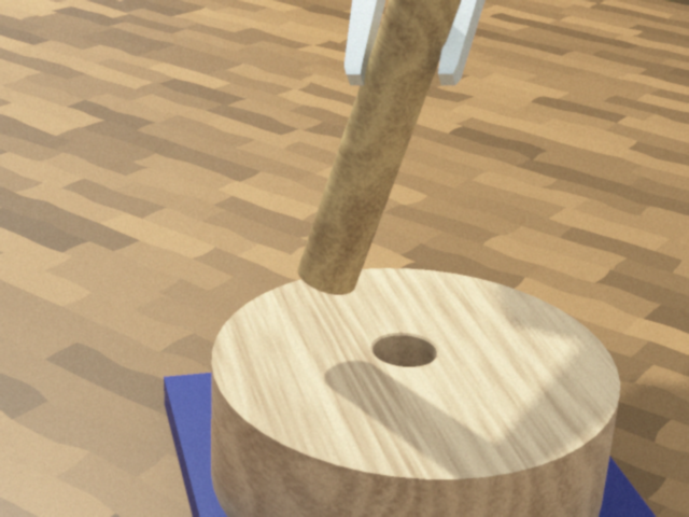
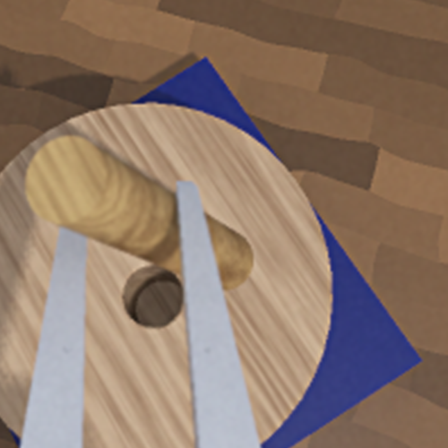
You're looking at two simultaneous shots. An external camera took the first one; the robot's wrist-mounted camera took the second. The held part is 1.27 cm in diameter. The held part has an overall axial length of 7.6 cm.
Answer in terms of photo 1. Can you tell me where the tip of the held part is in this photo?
(326, 277)
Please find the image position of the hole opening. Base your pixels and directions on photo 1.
(405, 349)
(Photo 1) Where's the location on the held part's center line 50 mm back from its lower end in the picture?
(403, 60)
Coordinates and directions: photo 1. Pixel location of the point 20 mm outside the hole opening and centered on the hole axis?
(411, 265)
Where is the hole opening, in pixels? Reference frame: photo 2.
(152, 295)
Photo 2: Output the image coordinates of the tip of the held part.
(224, 259)
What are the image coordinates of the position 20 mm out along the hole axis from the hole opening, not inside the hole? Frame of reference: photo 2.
(143, 283)
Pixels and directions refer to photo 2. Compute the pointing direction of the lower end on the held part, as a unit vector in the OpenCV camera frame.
[0.40, 0.31, 0.86]
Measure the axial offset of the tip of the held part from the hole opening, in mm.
16 mm
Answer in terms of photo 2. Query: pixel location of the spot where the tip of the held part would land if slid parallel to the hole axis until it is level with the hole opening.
(226, 271)
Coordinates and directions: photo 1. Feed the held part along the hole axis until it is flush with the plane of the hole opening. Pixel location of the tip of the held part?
(323, 346)
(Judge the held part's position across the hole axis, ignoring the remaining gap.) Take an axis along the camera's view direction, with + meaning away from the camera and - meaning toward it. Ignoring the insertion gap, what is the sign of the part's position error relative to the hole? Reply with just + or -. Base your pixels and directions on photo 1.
-
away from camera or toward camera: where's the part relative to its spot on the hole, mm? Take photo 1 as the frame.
toward camera, 1 mm
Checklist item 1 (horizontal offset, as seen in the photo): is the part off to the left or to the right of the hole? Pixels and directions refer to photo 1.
Left
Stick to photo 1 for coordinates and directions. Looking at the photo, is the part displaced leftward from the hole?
Yes
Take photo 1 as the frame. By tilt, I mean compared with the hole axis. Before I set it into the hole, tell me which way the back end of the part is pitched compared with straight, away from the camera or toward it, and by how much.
Toward the camera by 3°
